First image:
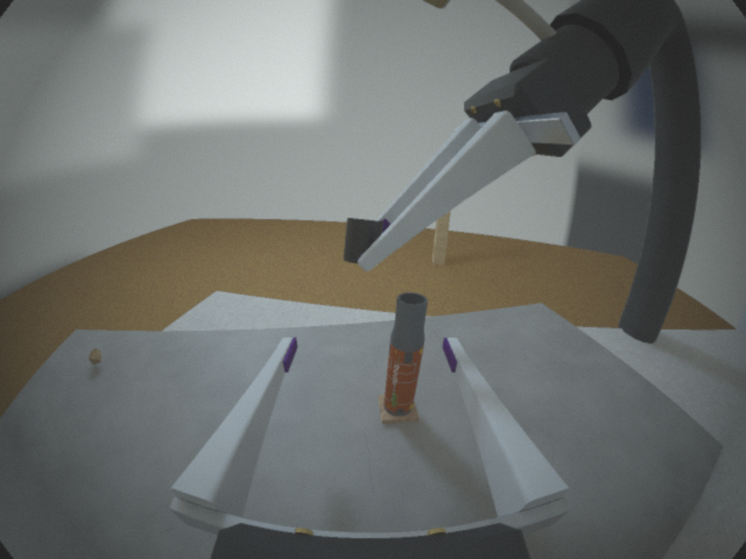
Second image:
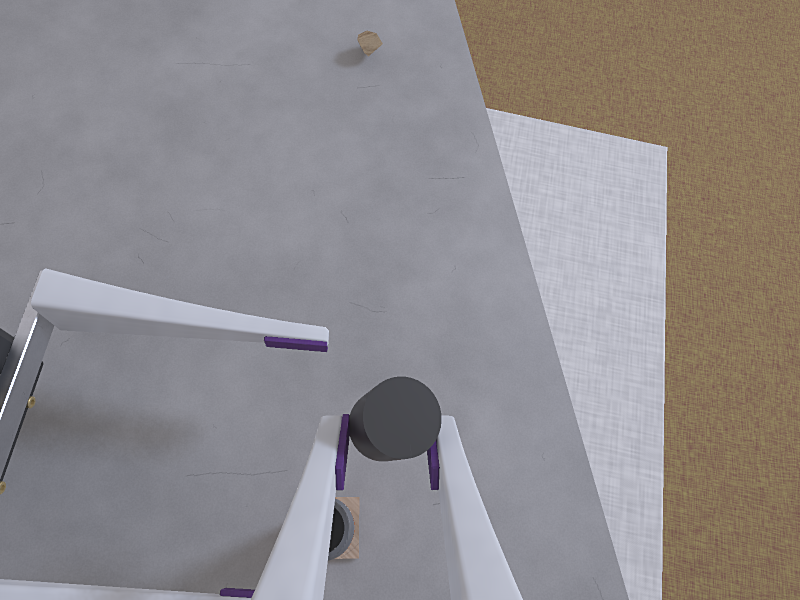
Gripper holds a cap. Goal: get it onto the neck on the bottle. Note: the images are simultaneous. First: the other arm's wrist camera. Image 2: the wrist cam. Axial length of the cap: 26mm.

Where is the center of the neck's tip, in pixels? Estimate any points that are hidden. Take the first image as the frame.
(412, 298)
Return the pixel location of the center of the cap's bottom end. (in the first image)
(360, 261)
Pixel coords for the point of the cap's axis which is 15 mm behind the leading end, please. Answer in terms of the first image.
(363, 237)
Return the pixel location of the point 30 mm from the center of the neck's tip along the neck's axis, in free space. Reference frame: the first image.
(417, 249)
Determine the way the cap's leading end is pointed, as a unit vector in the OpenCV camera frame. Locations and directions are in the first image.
[-0.11, 0.97, 0.21]
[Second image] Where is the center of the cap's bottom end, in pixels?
(382, 425)
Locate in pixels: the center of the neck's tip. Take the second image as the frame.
(320, 528)
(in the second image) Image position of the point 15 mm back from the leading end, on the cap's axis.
(393, 420)
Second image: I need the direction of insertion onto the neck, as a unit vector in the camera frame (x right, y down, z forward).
[-0.07, 0.38, 0.92]
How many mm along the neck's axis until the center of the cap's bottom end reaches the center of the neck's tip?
16.1 mm
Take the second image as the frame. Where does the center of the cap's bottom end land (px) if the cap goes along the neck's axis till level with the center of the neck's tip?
(380, 433)
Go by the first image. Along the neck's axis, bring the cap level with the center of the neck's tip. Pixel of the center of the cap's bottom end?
(360, 285)
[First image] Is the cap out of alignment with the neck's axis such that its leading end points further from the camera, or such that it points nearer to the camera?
nearer
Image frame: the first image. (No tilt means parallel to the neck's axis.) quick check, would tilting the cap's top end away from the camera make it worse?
yes
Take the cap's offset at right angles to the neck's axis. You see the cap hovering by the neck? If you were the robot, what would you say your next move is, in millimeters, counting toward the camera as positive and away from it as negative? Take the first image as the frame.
+14.5 mm
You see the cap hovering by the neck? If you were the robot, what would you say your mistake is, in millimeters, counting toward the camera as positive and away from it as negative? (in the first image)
-14.5 mm
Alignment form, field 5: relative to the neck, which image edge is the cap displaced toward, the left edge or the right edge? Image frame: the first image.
Left edge
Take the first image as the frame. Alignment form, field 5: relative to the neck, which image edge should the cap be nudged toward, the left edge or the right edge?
Right edge
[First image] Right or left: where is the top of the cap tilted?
right
